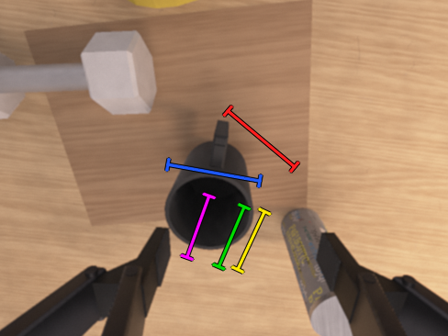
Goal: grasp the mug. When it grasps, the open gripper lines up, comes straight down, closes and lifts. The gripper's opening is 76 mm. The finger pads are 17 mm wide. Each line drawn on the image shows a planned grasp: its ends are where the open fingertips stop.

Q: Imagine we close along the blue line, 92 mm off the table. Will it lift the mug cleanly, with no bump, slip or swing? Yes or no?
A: No
